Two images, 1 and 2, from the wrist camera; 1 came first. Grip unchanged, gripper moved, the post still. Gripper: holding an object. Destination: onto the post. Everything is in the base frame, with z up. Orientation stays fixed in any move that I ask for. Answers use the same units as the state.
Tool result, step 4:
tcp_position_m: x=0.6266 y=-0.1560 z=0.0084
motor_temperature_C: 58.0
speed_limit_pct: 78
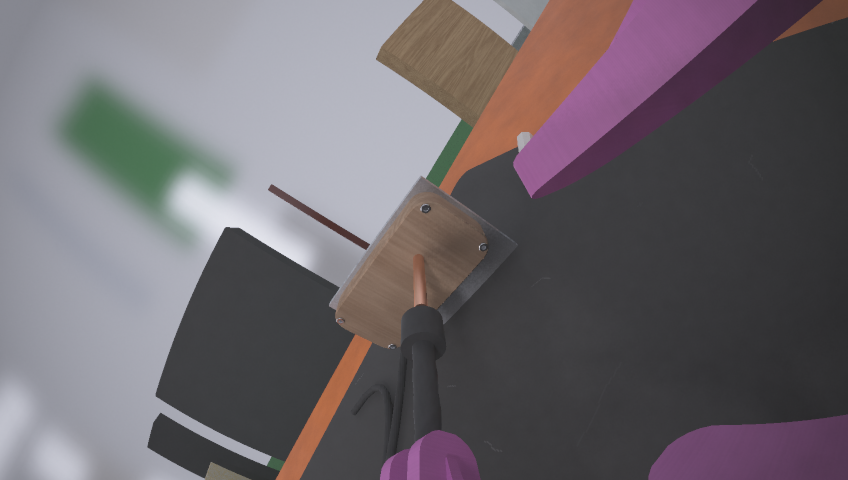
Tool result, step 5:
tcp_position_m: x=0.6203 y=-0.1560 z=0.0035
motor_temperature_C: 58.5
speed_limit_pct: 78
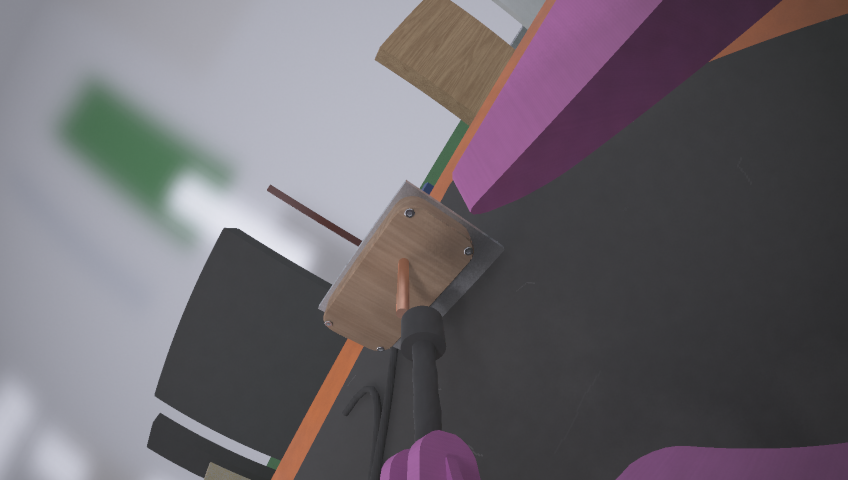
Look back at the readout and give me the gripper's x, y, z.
x=0.6203 y=-0.1560 z=0.0035
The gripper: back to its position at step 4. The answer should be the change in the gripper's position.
x=0.0063 y=0.0000 z=0.0049
